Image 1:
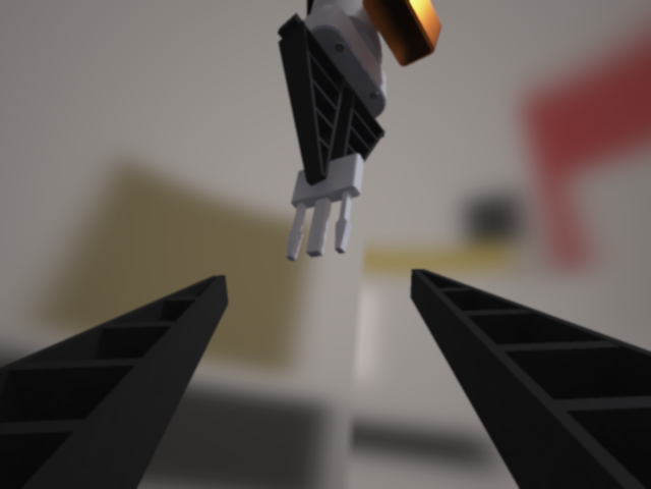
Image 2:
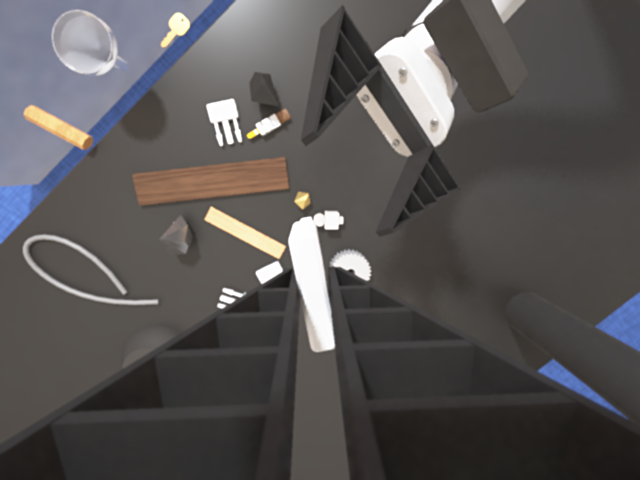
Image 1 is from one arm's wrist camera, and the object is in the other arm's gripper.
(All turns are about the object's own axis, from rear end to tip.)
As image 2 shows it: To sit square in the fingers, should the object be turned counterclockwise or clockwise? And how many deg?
Clockwise, 9 degrees

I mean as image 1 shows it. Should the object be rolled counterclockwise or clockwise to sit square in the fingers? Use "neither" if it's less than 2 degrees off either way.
Counterclockwise

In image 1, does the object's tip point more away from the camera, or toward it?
Toward
